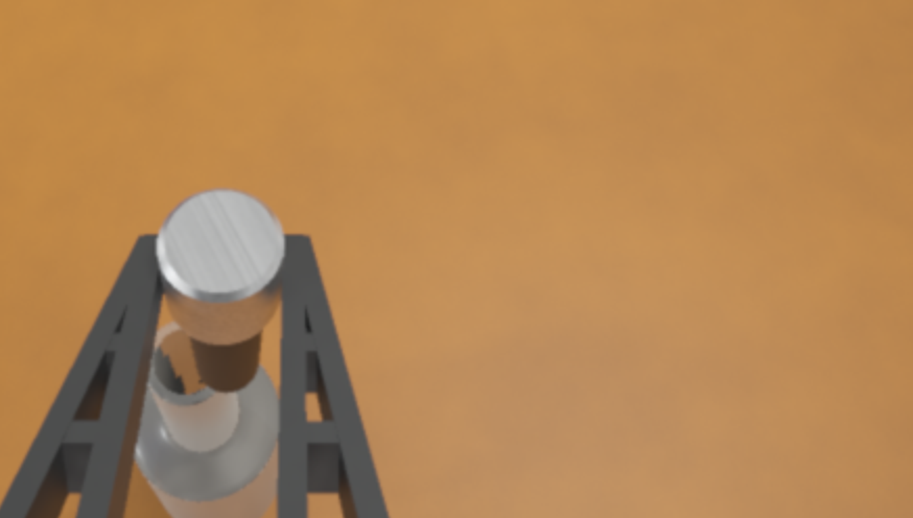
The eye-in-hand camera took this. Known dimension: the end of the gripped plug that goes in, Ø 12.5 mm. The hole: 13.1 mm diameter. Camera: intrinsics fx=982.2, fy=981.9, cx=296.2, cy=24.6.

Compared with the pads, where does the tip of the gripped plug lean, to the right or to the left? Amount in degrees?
2° left
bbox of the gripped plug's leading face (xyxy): [195, 330, 259, 393]
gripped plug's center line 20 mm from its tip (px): (224, 313)
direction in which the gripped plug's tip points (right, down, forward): [-0.03, 0.64, 0.77]
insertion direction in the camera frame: [-0.01, 0.56, 0.83]
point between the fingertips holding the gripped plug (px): (225, 251)

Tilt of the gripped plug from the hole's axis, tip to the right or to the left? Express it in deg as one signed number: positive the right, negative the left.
-1

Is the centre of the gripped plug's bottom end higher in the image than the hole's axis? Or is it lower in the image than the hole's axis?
lower
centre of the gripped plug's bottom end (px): (227, 361)

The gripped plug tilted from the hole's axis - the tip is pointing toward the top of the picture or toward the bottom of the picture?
down

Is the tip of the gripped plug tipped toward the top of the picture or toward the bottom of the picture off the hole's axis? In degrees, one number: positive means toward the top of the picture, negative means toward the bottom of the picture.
-6
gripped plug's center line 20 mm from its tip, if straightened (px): (221, 325)
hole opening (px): (186, 360)
